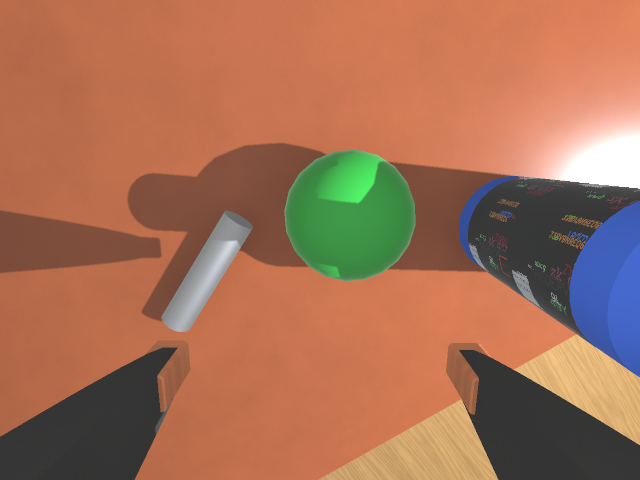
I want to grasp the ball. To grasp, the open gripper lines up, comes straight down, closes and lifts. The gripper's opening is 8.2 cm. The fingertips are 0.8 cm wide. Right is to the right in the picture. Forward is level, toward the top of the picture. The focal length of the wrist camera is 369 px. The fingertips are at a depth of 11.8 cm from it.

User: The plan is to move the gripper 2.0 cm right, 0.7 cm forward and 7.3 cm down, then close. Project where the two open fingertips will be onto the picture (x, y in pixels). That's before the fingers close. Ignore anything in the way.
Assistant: (276, 268) and (438, 269)

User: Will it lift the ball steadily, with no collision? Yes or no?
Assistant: No

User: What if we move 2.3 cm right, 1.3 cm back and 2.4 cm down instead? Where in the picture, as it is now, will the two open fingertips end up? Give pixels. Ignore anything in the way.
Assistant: (273, 354) and (483, 356)

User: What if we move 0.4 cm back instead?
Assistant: (190, 366) and (445, 368)

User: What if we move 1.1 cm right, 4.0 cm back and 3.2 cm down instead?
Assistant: (247, 401) and (438, 402)

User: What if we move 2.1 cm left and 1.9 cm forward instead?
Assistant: (116, 300) and (382, 302)

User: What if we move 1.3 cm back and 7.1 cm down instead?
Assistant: (239, 305) and (398, 307)

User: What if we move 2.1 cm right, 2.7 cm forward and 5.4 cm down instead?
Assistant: (273, 237) and (456, 239)

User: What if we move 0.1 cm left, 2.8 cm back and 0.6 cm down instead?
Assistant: (199, 418) and (432, 420)
